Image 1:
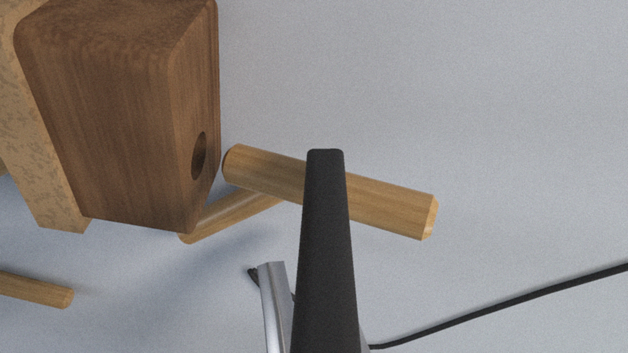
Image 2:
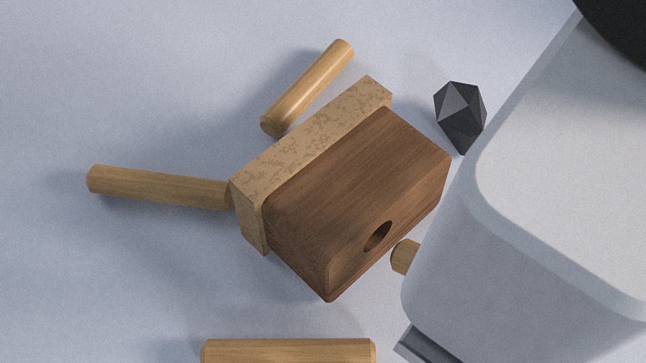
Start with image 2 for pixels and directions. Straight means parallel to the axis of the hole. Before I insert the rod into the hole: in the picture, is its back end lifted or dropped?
Lifted
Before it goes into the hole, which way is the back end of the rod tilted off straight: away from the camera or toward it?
The back end is tilted 12° toward the camera.
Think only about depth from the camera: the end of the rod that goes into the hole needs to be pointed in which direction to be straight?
Toward the camera
